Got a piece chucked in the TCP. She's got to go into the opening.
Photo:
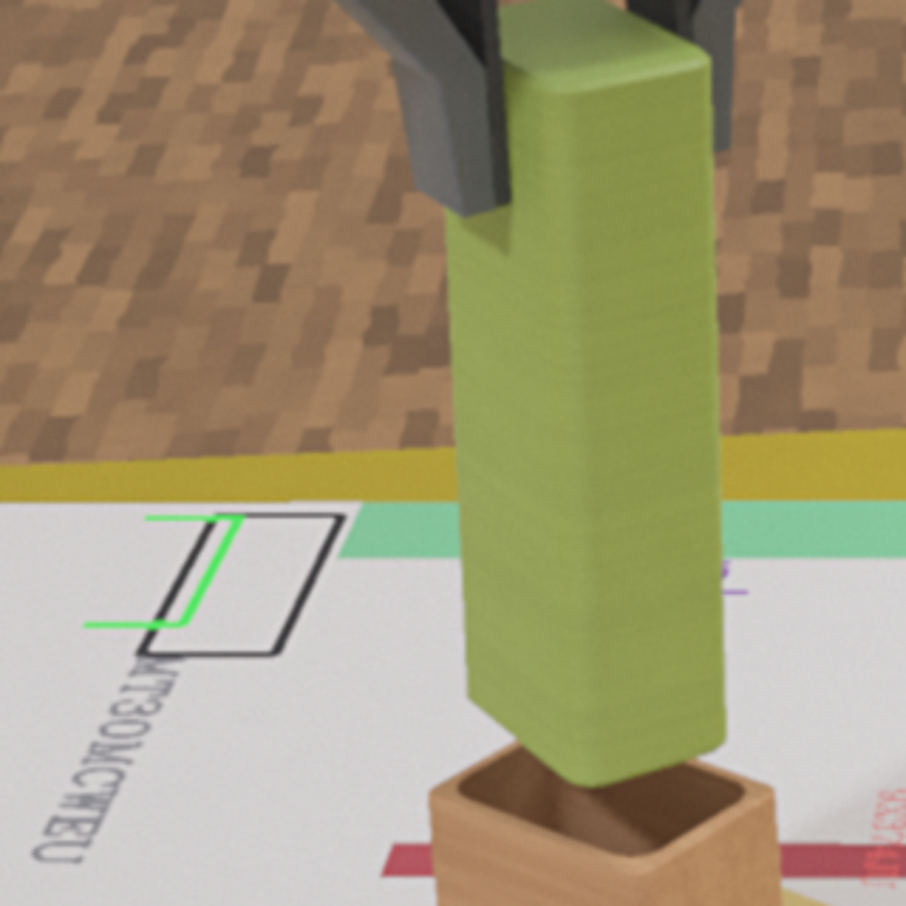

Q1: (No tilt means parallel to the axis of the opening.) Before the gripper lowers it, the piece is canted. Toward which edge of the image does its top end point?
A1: Right
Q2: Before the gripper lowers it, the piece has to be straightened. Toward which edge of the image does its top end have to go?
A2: Left
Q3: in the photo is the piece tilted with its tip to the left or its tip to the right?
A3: left
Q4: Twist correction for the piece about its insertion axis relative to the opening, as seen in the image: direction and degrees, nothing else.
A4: counterclockwise 19°
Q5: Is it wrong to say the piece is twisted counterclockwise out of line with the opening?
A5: Yes
